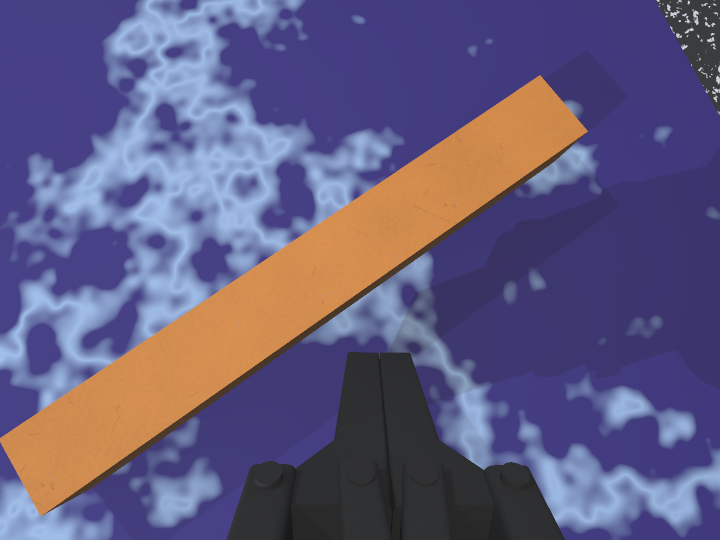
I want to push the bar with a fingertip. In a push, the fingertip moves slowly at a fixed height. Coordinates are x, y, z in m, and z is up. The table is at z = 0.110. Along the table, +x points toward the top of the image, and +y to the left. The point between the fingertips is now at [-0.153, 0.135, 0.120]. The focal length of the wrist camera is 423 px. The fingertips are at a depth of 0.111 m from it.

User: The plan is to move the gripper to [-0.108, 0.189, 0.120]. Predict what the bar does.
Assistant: It slides, and turns clockwise by about 35° (seen from above).
